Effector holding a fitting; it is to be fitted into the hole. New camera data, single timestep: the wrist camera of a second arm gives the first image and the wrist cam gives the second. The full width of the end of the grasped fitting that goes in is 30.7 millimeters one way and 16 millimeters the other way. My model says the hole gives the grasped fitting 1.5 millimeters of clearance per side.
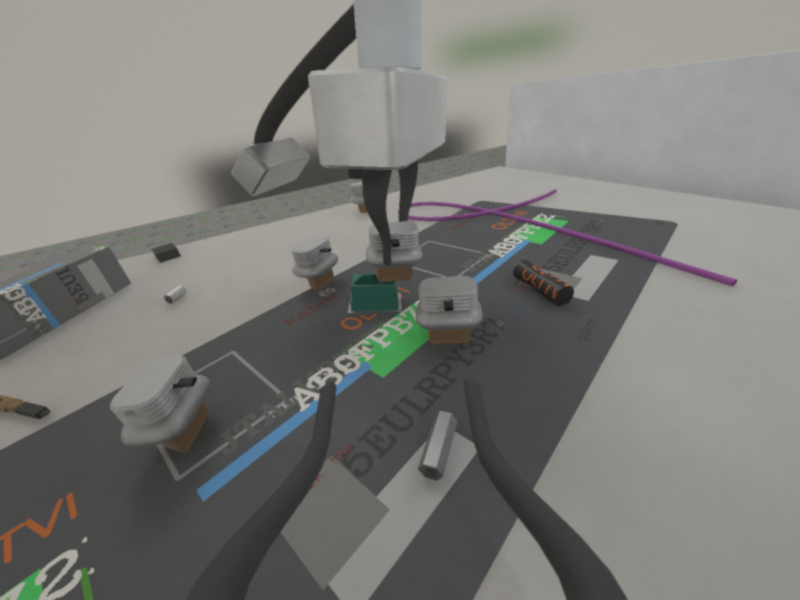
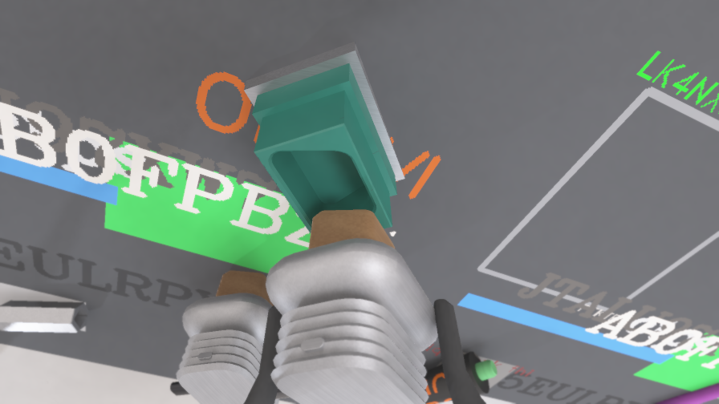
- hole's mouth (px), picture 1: (373, 279)
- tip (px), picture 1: (394, 277)
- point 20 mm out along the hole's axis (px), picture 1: (372, 258)
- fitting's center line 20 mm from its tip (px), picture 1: (394, 256)
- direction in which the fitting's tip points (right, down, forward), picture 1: [0.01, 0.82, 0.57]
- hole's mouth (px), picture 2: (329, 193)
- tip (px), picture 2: (361, 234)
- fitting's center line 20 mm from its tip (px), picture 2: (359, 295)
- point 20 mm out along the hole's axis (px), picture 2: (326, 253)
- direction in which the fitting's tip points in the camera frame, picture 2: [0.03, -0.73, 0.69]
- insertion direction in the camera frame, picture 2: [-0.02, -0.71, 0.70]
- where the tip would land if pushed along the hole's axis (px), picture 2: (361, 233)
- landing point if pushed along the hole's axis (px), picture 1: (394, 277)
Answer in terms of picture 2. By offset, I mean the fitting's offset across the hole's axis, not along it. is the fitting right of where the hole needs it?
yes
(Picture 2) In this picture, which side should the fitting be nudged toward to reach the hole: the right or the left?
It should be nudged toward the left.
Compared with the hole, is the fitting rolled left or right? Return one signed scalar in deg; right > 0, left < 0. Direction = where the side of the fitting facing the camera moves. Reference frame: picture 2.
-4
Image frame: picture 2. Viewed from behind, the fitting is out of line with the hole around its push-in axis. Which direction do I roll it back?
Clockwise
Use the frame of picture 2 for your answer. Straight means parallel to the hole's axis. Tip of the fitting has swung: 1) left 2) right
2
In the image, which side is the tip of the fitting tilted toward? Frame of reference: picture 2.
Right
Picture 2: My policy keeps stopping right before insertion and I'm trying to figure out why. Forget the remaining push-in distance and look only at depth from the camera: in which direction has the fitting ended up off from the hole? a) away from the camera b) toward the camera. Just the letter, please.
a
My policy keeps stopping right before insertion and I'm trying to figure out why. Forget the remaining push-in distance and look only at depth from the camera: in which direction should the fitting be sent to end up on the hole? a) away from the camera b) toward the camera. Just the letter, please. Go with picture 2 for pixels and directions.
b
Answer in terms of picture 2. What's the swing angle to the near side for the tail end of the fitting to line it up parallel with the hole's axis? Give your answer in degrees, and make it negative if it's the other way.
1
